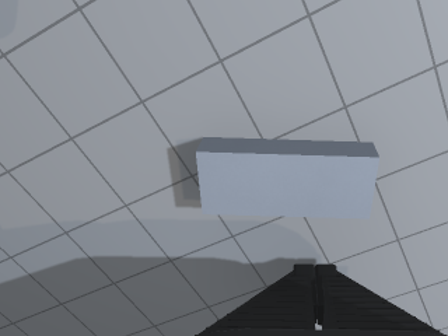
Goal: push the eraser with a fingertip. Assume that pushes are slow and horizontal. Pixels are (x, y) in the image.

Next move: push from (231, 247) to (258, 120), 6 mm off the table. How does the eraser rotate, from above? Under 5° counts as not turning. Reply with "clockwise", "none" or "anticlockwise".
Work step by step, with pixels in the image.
In the image, it goes mostly up.
The center of mass is at (287, 178).
The push's line passes left of the center of mass.
Pushing up, left of the center of mass, turns it clockwise.
Answer: clockwise
